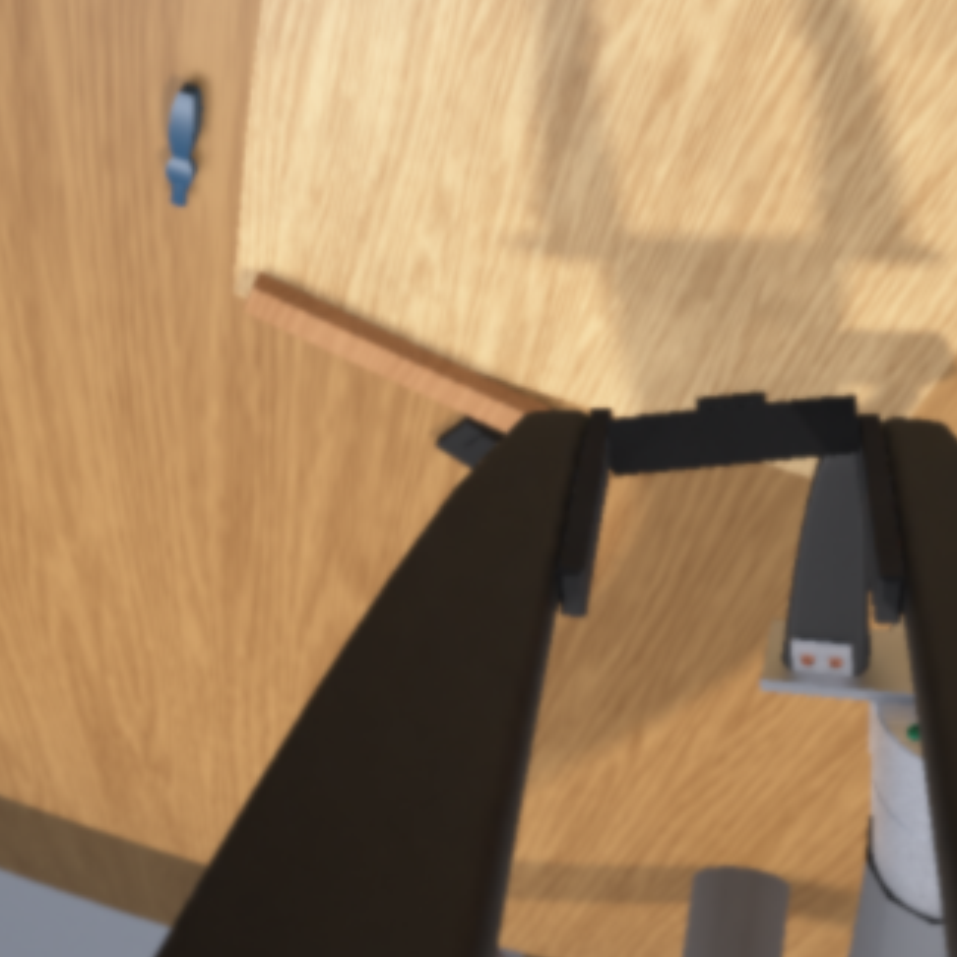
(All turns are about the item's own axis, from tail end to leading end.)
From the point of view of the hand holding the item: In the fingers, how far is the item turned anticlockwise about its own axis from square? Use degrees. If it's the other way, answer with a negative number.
6.9

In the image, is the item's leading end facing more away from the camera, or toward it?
away
